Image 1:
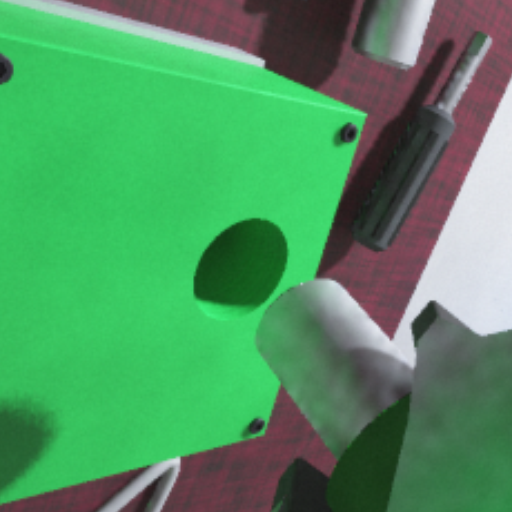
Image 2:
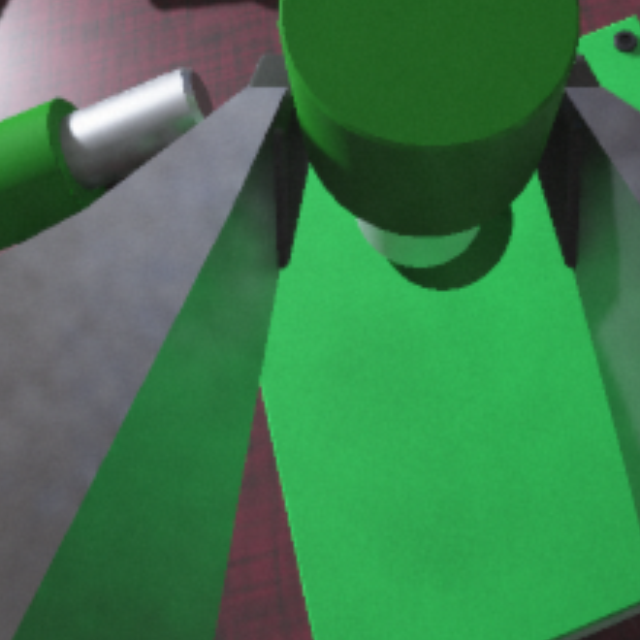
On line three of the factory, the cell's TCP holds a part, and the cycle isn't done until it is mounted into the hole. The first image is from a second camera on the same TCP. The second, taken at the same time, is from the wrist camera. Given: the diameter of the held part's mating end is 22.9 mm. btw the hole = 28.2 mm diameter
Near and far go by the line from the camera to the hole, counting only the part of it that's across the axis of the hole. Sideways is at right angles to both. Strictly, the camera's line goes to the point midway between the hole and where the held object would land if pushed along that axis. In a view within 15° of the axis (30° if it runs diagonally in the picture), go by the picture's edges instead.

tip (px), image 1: [297, 315]
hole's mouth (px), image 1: [243, 270]
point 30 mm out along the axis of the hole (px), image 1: [320, 328]
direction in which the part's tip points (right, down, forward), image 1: [-0.57, -0.59, 0.57]
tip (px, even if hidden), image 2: [419, 203]
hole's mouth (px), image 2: [444, 218]
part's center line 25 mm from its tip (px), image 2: [421, 151]
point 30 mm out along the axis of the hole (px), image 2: [418, 165]
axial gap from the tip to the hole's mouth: 27.1 mm
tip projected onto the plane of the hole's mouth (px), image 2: [443, 247]
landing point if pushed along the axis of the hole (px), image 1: [227, 262]

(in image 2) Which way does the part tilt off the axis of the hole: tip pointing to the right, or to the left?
left

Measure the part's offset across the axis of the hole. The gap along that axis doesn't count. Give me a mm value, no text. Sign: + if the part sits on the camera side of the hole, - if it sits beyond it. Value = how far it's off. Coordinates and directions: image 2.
5.1

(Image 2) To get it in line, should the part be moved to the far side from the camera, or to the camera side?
To the far side from the camera, 5.1 mm.

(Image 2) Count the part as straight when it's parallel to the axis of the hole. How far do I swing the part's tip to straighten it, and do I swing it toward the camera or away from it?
5°, toward the camera

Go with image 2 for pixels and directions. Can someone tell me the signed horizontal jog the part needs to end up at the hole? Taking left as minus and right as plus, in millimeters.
+2.9 mm

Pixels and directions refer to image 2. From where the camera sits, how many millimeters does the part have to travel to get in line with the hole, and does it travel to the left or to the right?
2.9 mm, to the right

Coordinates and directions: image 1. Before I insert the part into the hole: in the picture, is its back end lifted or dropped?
Dropped

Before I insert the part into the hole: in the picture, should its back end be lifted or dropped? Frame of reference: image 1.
Lifted
